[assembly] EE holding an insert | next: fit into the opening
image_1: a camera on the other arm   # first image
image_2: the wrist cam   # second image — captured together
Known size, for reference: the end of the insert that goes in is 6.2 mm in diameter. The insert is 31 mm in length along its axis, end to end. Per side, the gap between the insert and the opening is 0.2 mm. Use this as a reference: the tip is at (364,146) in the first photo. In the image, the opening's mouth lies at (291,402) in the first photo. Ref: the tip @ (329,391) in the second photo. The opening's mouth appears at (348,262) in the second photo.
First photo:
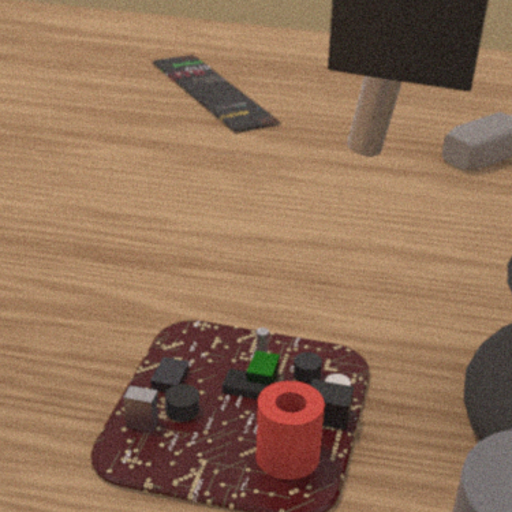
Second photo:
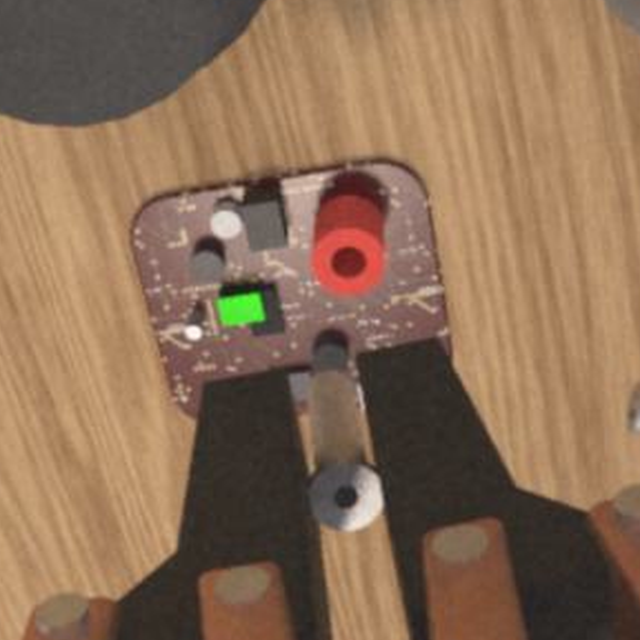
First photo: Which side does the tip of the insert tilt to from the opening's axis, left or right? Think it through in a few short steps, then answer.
Tip at (364,146)
10 mm back along its center line: (378,96)
If it were straight, that would be at (369,91)
The difference has a component of 8.8 px right
At about 6.05 px/mm, that's 8.8 / 6.05 = 1.5 mm
Its tail end leans asin(1.5 / 10) = 9° that way, so its tip points left
So: left

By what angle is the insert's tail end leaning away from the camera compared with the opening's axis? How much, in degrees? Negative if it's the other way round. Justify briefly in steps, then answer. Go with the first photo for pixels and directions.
If it were straight, the insert would be seen about 65° from end-on
It's seen about 58° from end-on
Its tail end leans 65 - 58 = 7° toward the camera, so its tip points away from the camera
So: -7

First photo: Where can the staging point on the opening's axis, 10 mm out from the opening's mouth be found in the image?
(293,364)

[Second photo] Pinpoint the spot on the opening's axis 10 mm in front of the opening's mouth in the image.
(348,287)

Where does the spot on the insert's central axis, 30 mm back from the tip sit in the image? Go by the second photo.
(345,492)

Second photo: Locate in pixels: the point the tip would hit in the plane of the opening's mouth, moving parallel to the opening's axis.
(336,214)

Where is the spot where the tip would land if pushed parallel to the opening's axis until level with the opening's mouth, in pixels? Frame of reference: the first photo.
(338,409)

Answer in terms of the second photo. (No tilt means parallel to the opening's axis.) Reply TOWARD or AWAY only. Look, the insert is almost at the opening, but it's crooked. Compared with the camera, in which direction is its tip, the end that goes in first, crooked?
AWAY

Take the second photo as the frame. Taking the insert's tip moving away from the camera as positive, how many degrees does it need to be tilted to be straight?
-10°
